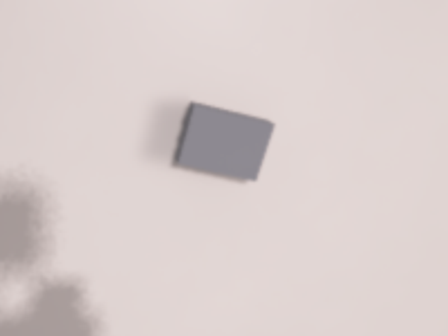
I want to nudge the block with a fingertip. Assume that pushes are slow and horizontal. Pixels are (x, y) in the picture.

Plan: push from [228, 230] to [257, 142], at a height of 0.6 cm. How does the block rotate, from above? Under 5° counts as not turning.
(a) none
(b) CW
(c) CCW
c
